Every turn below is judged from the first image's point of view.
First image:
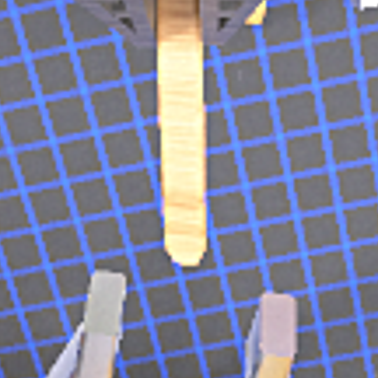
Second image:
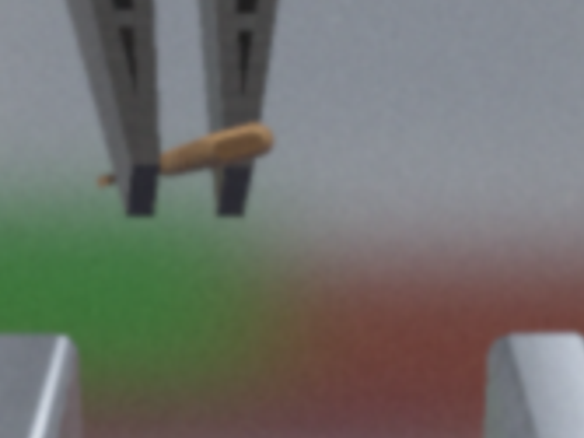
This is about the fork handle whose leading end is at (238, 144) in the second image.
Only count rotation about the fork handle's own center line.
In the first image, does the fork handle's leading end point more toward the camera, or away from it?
away

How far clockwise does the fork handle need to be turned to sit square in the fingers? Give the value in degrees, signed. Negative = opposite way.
-14

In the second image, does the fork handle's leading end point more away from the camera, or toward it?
toward
